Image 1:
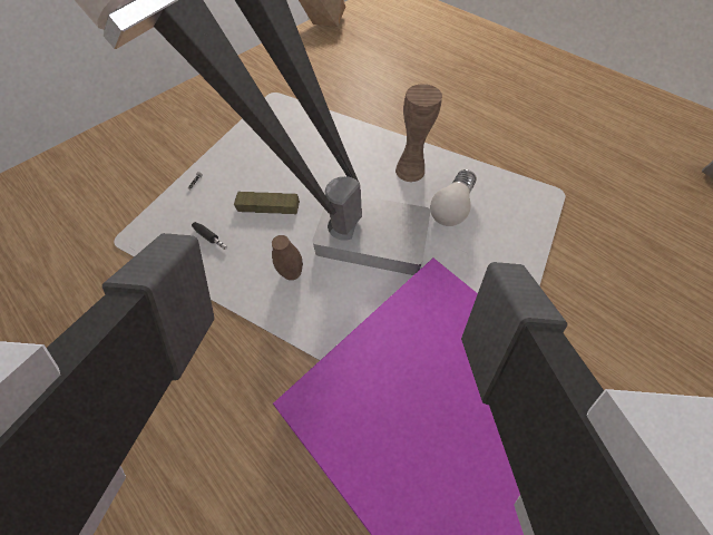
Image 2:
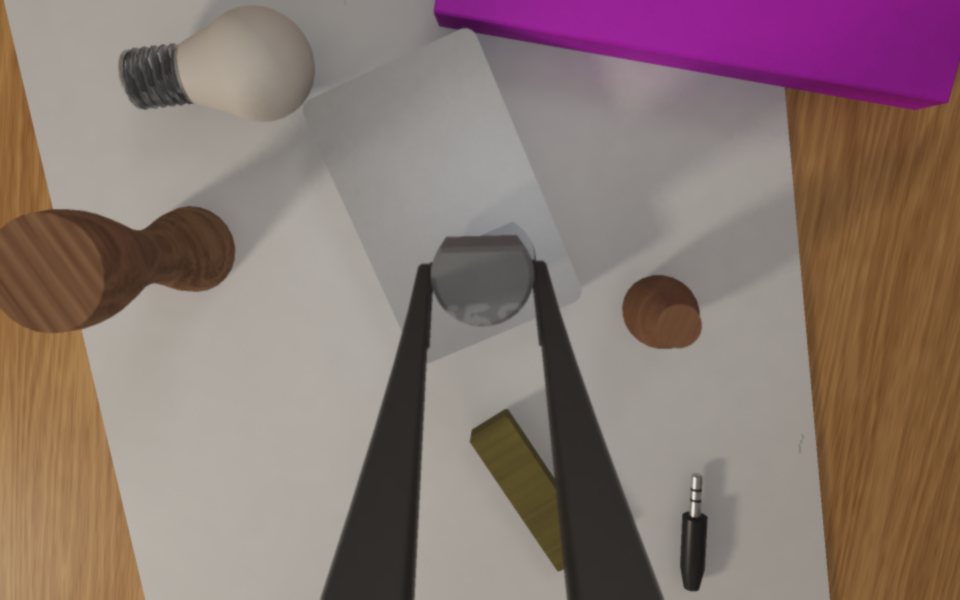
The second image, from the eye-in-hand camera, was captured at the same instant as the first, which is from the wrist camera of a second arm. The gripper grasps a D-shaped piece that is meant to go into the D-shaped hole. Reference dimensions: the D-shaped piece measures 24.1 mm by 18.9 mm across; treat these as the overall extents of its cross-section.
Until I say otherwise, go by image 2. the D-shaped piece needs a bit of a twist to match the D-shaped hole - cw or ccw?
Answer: ccw
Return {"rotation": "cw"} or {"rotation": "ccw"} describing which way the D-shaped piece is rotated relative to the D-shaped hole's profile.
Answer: {"rotation": "cw"}
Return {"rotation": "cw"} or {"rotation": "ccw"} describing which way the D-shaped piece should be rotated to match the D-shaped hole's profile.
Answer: {"rotation": "ccw"}
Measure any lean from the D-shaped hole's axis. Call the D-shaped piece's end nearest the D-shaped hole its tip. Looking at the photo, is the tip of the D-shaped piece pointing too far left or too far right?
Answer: It's pointing too far left.
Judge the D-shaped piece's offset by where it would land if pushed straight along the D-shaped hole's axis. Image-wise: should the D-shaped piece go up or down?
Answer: Down
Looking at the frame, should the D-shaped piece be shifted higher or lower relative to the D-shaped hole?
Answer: Lower
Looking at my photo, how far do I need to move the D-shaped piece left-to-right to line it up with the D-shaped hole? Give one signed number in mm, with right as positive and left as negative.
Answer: +2.2 mm
